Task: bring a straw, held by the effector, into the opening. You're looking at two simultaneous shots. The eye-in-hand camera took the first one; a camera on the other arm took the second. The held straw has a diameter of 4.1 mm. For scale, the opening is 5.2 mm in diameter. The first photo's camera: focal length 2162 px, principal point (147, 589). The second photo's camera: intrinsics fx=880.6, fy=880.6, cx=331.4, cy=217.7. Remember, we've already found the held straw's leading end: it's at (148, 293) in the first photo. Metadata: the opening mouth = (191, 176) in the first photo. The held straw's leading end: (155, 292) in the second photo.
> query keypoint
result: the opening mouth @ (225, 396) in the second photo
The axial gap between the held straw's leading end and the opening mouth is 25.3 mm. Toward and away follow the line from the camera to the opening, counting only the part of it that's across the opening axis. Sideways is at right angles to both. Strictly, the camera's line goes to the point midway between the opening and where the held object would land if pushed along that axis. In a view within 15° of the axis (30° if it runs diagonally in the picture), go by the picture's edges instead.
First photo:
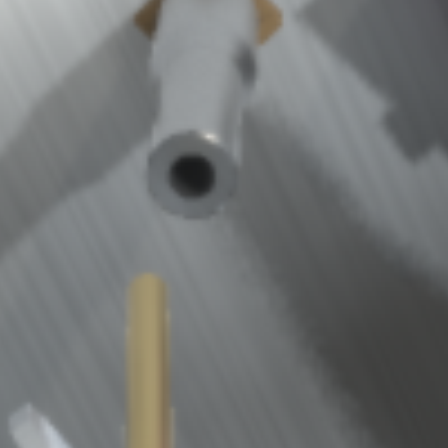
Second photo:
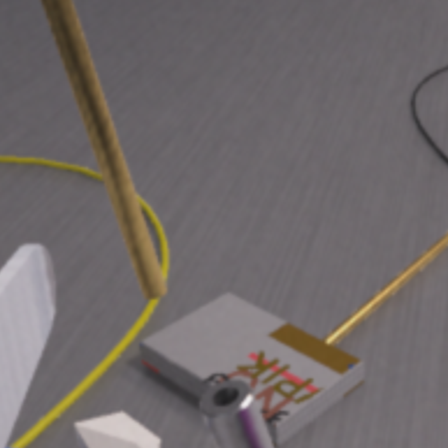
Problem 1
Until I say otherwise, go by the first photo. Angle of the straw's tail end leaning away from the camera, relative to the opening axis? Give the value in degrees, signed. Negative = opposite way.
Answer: -2

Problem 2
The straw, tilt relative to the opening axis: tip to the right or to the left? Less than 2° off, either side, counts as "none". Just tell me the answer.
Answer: left

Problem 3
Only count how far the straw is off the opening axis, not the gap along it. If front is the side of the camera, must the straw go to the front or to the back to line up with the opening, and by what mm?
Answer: To the front, 4 mm.

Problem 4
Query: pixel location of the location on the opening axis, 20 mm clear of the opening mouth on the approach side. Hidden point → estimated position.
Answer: (184, 243)

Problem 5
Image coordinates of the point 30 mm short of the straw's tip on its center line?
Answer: (148, 417)

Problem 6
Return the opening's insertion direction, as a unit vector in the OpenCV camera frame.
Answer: [0.05, -0.50, 0.86]

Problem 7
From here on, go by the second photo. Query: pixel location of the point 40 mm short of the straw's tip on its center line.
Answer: (80, 70)

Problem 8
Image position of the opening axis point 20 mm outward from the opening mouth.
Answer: (191, 309)

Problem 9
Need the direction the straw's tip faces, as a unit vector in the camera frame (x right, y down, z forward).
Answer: [0.17, 0.85, 0.50]

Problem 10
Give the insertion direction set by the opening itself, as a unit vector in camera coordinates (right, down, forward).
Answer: [0.23, 0.84, 0.49]

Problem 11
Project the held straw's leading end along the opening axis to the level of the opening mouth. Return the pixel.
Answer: (200, 403)

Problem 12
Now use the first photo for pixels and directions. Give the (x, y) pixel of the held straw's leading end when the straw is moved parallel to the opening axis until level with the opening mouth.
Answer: (160, 204)
